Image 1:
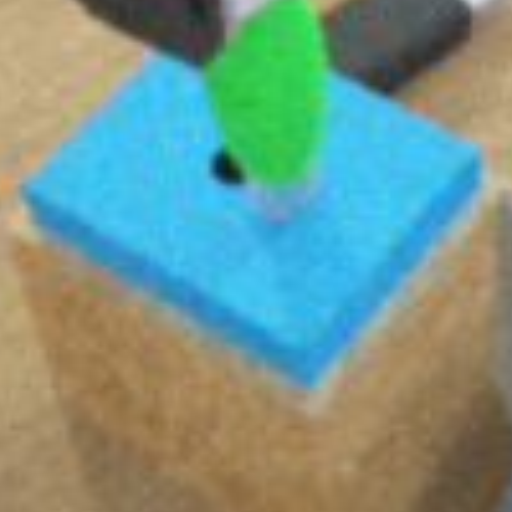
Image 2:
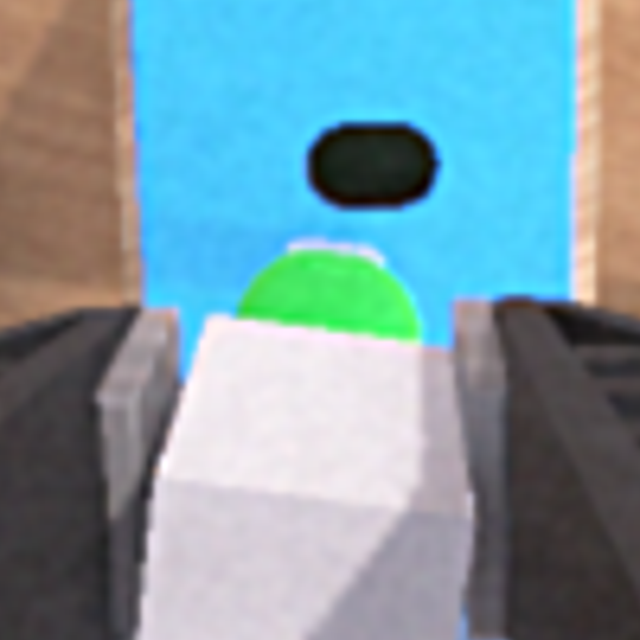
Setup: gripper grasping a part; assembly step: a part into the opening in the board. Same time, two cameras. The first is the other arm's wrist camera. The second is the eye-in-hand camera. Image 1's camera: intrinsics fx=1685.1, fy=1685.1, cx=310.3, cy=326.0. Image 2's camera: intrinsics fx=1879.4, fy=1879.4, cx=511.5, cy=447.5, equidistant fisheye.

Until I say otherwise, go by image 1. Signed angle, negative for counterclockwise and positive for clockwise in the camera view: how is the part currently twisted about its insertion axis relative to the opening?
10°

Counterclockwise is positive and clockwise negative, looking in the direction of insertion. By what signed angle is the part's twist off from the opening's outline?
-10°

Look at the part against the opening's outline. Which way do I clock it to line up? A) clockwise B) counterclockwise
B

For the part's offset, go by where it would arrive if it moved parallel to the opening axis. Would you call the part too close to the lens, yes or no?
Yes

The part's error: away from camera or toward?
Toward the camera.

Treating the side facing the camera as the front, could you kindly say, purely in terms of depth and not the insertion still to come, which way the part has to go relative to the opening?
Toward the back

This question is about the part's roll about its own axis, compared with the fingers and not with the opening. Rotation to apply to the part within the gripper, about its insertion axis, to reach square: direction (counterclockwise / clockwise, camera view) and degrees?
counterclockwise, 10°

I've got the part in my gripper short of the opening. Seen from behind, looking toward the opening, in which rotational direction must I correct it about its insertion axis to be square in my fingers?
Counter-clockwise

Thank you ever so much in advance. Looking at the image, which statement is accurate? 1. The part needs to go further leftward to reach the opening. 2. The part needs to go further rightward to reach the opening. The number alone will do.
1

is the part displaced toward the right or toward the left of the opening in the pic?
toward the right
